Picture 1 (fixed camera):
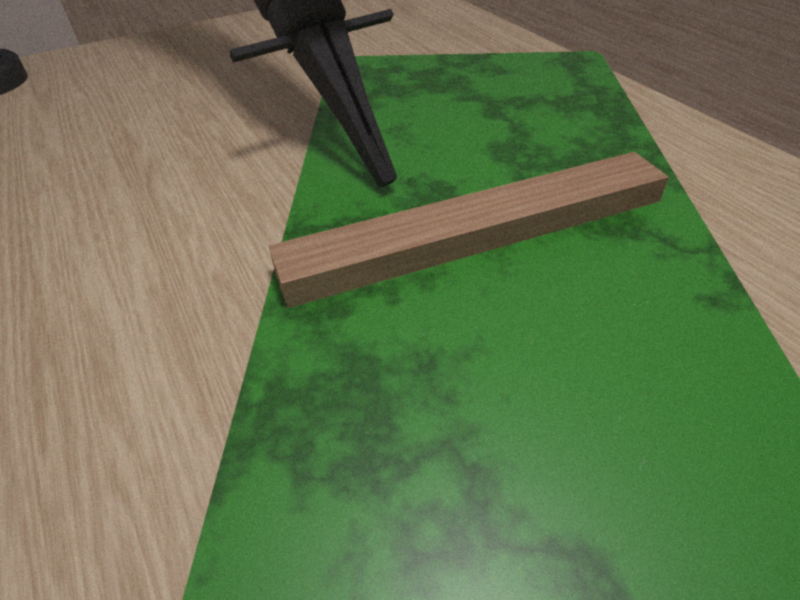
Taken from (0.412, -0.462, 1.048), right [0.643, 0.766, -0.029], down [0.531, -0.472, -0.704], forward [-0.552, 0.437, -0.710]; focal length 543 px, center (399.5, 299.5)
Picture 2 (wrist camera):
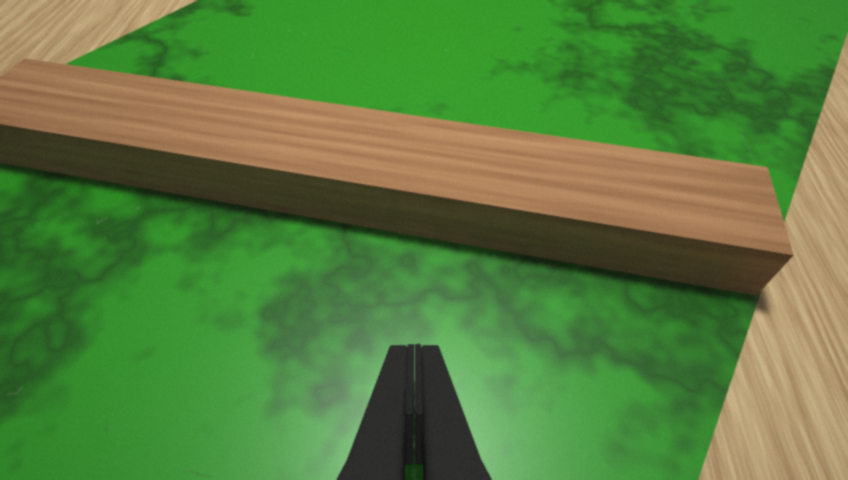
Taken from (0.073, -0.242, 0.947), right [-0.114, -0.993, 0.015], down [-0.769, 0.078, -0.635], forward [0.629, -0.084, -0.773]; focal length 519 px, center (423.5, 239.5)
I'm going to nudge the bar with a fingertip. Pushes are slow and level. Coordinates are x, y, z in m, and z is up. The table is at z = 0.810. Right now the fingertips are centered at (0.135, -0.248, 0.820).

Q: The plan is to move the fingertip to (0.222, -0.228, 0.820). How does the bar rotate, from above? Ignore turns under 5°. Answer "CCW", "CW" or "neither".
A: neither
